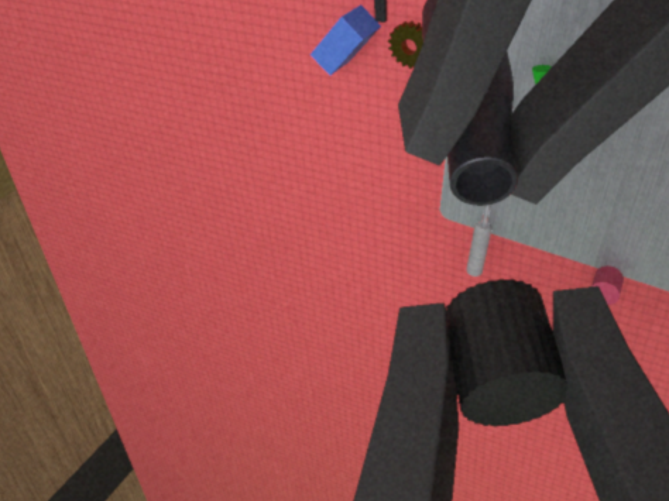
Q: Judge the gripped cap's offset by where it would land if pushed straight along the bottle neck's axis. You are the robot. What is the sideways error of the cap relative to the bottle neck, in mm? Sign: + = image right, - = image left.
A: -1.8 mm
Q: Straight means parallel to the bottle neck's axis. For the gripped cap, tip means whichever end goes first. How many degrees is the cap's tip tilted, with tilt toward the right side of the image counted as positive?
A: -5°
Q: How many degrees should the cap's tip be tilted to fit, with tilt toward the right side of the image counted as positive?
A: 5°
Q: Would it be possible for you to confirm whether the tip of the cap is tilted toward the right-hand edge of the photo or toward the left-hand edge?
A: It is tilted toward the left-hand edge.
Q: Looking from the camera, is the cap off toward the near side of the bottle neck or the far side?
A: Far side
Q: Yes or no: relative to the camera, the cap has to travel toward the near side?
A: Yes
